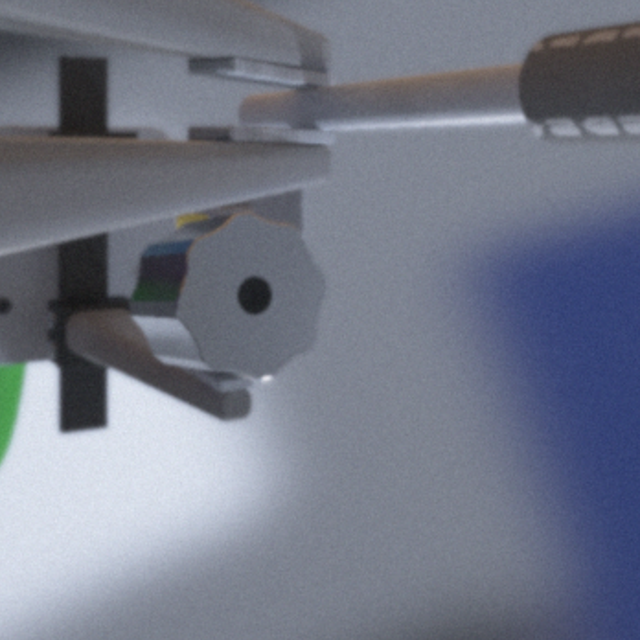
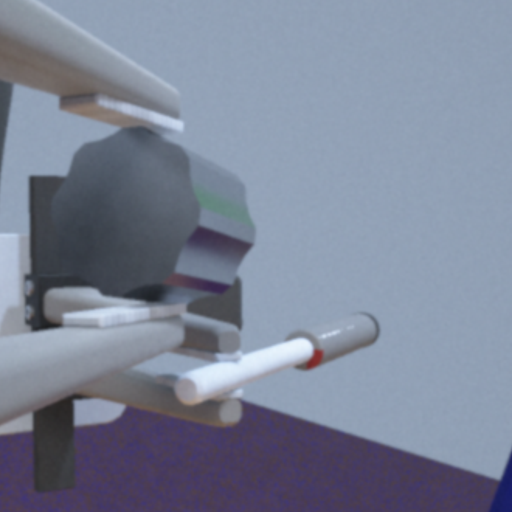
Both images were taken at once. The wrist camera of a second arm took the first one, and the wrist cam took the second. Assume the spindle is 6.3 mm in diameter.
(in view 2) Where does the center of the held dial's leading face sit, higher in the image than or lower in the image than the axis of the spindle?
higher

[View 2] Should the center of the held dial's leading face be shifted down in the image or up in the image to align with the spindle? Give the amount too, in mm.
30 mm down

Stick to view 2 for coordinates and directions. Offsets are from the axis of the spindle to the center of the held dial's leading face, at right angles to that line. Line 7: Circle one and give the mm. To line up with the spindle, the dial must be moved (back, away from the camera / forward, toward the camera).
Back, away from the camera, 7 mm

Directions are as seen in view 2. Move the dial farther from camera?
Yes

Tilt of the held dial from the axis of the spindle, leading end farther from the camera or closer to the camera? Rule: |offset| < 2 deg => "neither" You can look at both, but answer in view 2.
neither

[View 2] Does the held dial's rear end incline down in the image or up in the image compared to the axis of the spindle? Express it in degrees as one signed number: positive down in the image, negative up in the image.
-7
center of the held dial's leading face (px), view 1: [254, 295]
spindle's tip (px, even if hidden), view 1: [253, 114]
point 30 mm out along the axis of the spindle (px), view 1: [183, 119]
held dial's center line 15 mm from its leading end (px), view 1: [219, 295]
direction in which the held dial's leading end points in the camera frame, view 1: [0.49, -0.13, -0.86]
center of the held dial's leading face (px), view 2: [185, 231]
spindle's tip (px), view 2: [186, 389]
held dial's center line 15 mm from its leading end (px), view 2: [147, 218]
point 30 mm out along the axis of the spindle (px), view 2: [104, 417]
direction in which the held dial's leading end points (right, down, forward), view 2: [0.47, 0.11, 0.87]
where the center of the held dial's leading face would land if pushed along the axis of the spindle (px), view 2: [196, 231]
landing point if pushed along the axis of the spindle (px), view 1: [267, 299]

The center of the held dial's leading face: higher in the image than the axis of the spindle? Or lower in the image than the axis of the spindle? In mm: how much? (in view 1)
30 mm lower

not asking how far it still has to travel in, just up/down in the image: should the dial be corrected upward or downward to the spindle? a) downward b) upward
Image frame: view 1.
b
